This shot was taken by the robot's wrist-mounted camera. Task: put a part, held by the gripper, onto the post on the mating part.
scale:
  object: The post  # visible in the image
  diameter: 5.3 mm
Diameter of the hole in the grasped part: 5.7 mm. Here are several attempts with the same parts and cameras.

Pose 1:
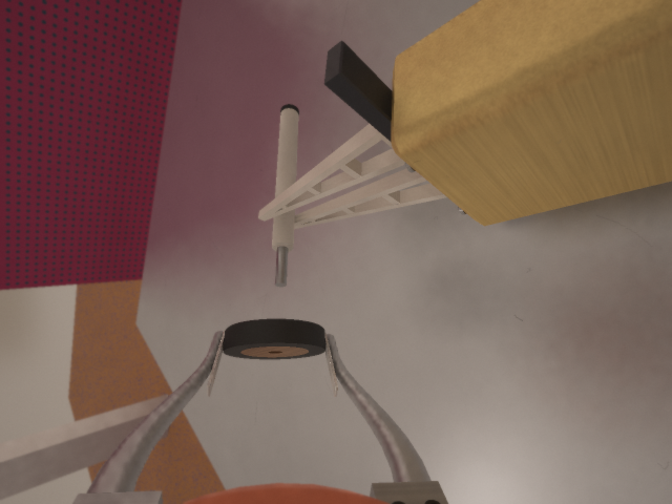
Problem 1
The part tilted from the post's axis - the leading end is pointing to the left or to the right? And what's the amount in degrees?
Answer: left, 2°
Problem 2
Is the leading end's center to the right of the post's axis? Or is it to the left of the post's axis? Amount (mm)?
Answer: left, 1.0 mm
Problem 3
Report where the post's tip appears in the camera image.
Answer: (280, 285)
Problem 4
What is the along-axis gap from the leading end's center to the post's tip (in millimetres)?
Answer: 21.3 mm

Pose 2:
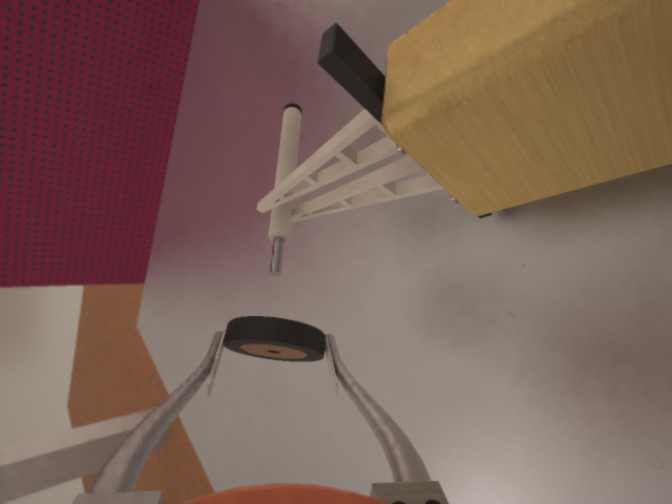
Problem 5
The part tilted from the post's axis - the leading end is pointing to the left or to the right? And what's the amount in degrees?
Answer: right, 4°
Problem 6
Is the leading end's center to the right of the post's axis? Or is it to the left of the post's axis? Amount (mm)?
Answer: right, 3.6 mm
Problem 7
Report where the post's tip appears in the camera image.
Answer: (275, 273)
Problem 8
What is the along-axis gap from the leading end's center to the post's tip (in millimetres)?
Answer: 26.3 mm

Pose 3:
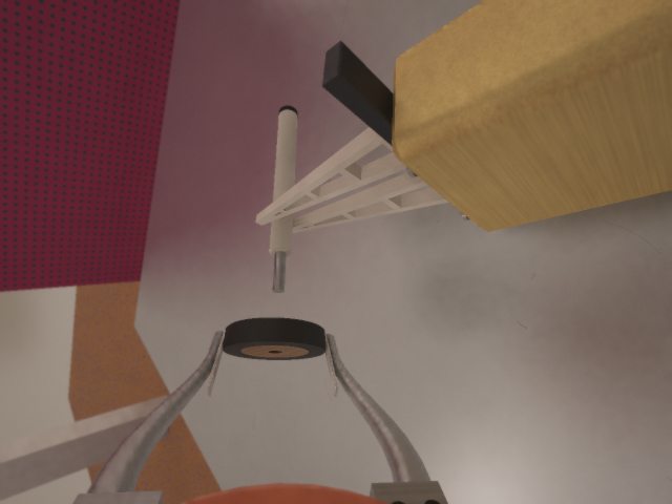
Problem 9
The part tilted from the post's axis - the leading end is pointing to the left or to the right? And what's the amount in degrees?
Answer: 0°
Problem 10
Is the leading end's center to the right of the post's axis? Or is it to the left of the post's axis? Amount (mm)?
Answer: 0.0 mm
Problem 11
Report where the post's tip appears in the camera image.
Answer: (278, 291)
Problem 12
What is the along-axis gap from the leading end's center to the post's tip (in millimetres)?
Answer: 17.4 mm

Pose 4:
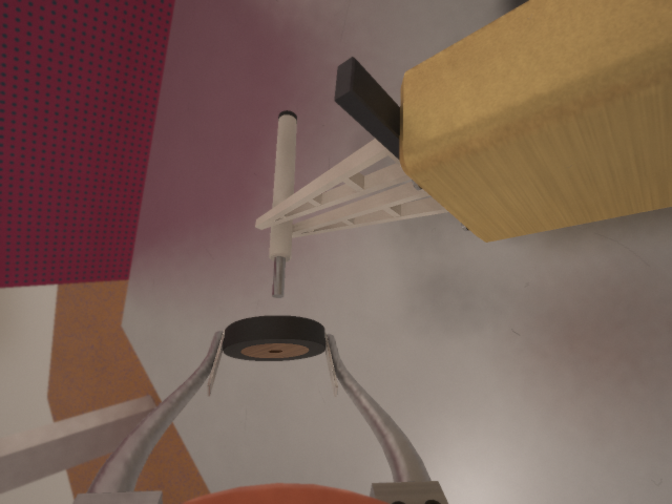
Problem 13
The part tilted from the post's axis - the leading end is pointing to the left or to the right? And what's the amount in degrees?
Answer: left, 2°
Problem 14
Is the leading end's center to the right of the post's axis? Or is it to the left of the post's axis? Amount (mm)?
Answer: left, 0.1 mm
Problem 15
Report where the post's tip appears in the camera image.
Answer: (277, 296)
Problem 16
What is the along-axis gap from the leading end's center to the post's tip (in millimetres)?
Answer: 15.5 mm

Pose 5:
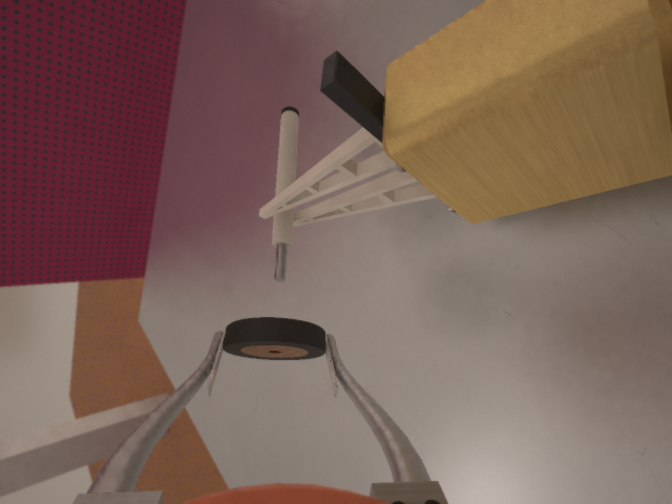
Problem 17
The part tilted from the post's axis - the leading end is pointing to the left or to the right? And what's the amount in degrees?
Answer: right, 1°
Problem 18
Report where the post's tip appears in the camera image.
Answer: (279, 279)
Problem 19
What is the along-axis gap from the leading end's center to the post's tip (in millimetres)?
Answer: 26.2 mm

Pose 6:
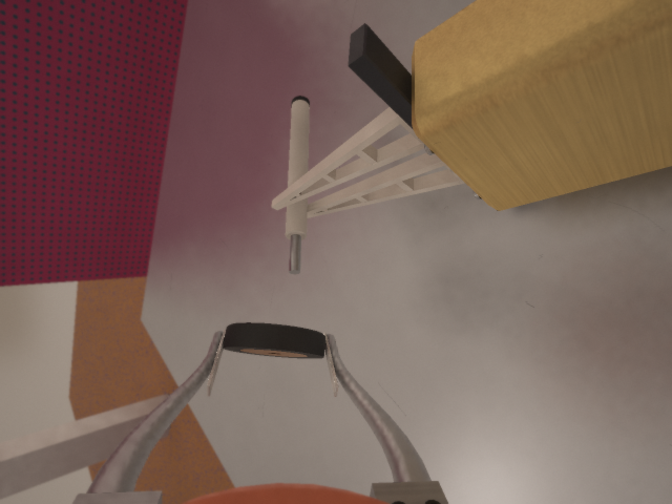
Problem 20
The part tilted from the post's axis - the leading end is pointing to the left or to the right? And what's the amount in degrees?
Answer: right, 4°
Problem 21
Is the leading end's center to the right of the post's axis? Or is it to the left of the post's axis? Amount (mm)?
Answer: left, 6.6 mm
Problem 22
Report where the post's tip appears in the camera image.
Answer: (294, 272)
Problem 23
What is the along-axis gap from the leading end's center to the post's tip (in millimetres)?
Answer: 27.7 mm

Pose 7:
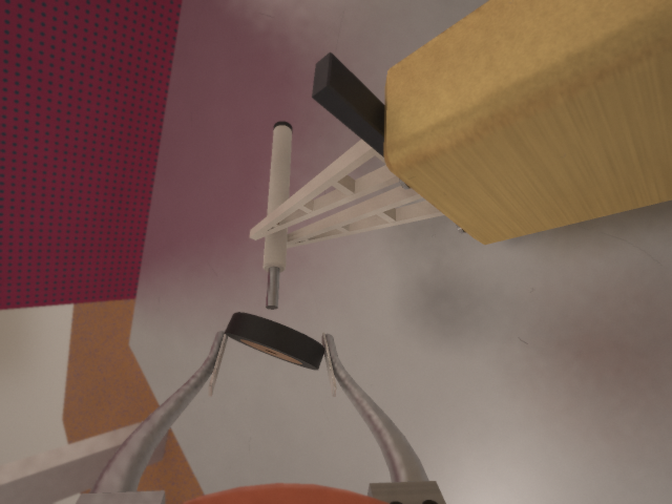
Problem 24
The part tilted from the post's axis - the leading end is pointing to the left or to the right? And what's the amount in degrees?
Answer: right, 20°
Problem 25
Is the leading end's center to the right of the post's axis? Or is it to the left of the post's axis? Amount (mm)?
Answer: right, 4.0 mm
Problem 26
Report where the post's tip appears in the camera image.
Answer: (271, 307)
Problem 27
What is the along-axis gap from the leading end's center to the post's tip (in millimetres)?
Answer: 10.1 mm

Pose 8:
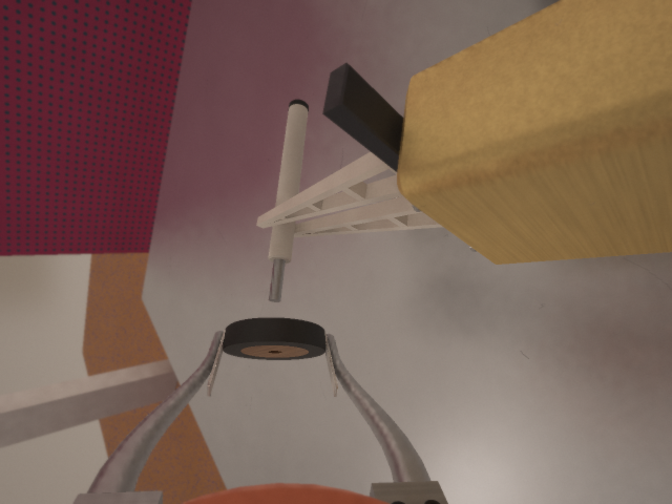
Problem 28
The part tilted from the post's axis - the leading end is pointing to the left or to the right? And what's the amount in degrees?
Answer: left, 4°
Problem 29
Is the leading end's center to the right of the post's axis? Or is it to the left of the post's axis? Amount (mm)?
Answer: right, 2.3 mm
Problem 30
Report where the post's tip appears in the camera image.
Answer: (274, 300)
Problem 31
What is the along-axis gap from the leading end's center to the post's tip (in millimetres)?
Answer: 12.2 mm
